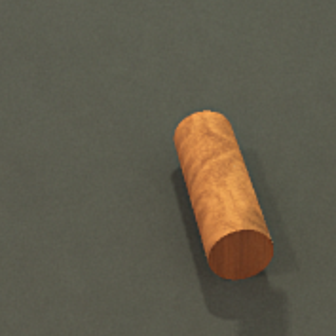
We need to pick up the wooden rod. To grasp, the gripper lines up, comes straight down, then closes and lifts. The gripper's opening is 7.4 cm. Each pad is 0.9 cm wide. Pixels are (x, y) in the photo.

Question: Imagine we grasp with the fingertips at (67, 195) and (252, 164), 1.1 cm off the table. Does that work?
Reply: Yes.
